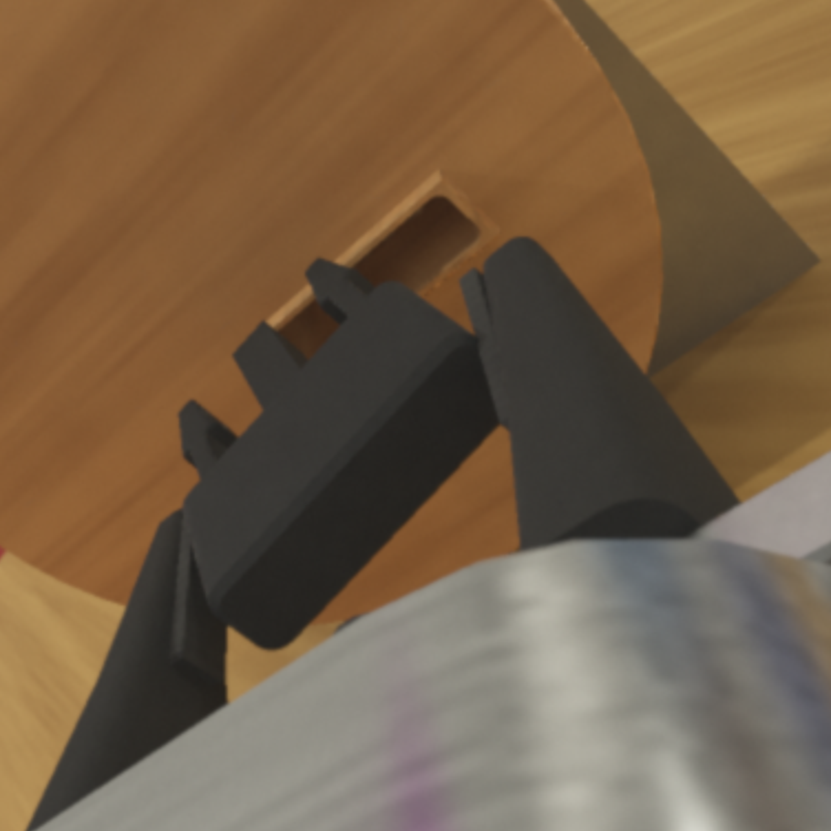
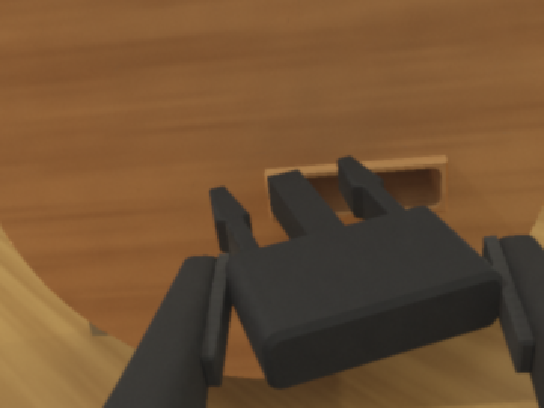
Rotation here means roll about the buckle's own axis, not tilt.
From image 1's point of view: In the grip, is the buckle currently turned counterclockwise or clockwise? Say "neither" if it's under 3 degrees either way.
neither
